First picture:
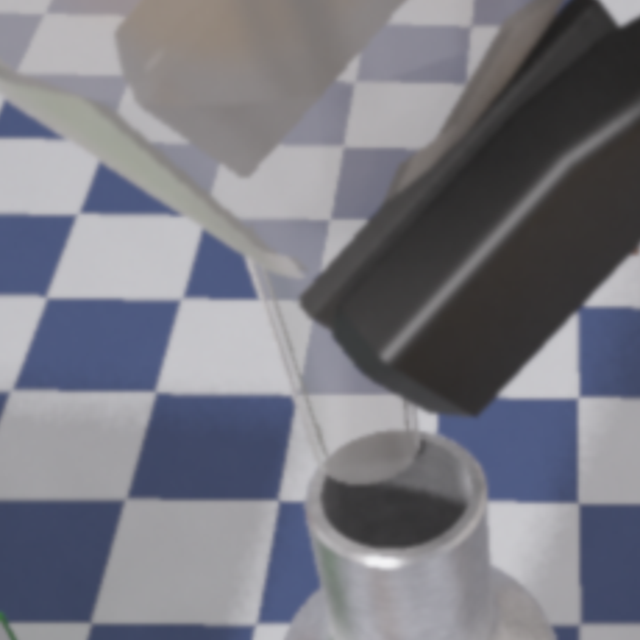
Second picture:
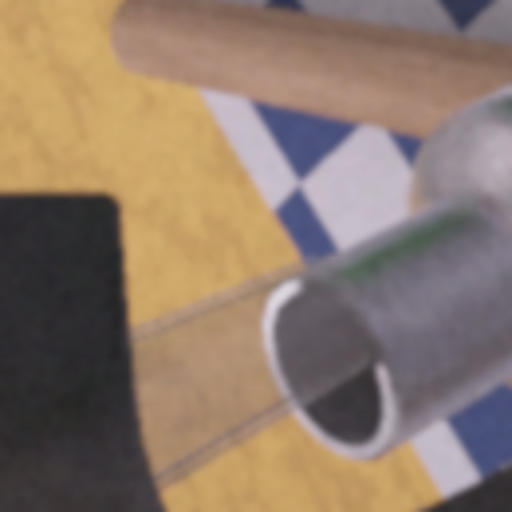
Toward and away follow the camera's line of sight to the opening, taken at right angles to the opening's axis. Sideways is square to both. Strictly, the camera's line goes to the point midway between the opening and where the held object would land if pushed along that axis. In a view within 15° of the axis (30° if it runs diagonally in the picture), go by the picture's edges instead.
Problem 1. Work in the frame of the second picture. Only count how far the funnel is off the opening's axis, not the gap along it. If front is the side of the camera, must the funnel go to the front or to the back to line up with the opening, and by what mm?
To the back, 5.0 mm.
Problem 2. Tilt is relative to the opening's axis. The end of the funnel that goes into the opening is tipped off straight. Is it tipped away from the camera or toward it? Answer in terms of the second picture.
toward
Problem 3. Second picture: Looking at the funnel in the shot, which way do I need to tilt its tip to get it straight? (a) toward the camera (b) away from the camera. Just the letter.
b
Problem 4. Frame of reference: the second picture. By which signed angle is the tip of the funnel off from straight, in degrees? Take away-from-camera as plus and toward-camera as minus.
-3°
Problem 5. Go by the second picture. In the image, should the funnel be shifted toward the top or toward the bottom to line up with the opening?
Toward the bottom
